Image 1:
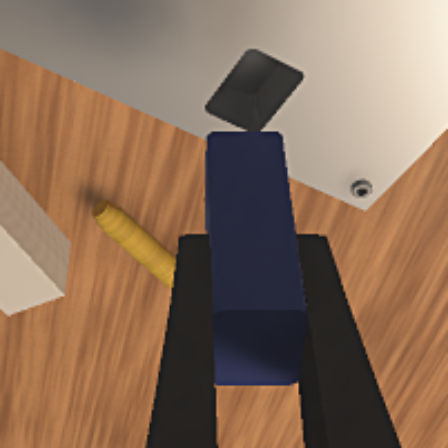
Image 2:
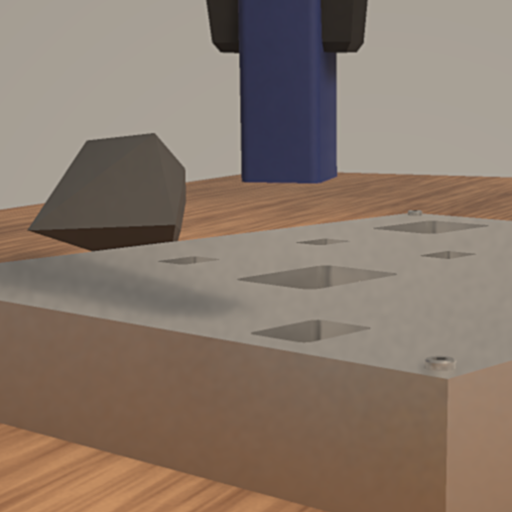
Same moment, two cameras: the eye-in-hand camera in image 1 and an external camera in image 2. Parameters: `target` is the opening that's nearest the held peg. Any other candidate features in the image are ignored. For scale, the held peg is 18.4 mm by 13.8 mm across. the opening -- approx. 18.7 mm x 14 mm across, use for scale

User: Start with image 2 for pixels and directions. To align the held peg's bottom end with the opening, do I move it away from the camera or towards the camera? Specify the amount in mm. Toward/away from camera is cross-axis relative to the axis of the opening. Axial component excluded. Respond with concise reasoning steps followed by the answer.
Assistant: Image 2: tip at (290, 179), opening at (311, 330)
Image 1: tip at (242, 170), opening at (253, 92)
Let g be the gap along the axis, d the offset away from image 2's camera, and s the offset to the right in image 2
s ≈ -3.4 mm
In image 2 it looks 26.5 mm out along the axis: 0.98 g + 0.19 d = 26.5
In image 1 it looks 13.9 mm out along the axis: 0.6 g - 0.8 d - 0.06 s = 13.9
Solving: g = 26.5 mm, d = 2.8 mm
Answer: 2.8 mm towards
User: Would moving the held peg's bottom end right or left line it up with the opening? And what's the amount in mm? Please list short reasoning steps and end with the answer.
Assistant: Tip at (290, 179), opening at (311, 330)
Gap along the axis ≈ 26.4 mm
Pushed straight in, it lands at (292, 327)
Its miss has a component of 19.0 px left
Scale that way ≈ 5.61 px/mm
Offset = 19.0 / 5.61 = 3.4 mm
Answer: 3.4 mm right
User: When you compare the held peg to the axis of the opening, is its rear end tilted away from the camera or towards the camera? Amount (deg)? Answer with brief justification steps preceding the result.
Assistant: If it were straight, the held peg would be seen about 86° from end-on
It's seen about 86° from end-on
Its rear end leans 86 - 86 = 0°
Answer: 0°
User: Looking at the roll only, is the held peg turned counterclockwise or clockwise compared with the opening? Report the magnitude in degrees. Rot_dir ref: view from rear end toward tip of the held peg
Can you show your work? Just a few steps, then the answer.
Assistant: Across its tip, its midline runs from (252, 178) to (329, 179)
Matched to the opening, that would run from (262, 177) to (320, 181)
So it's rolled about 30° counterclockwise
Answer: 30° counterclockwise
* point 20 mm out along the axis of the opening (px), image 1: (260, 155)
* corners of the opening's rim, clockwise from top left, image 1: (249, 45), (307, 74), (257, 135), (201, 110)
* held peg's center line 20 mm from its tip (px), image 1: (249, 249)
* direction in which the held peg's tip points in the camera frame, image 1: [-0.01, -0.67, 0.75]
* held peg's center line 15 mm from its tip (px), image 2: (289, 91)
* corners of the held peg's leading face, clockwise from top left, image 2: (239, 182), (264, 174), (338, 176), (319, 183)
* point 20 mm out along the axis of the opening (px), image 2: (310, 217)
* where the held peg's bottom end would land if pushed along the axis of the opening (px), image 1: (235, 84)
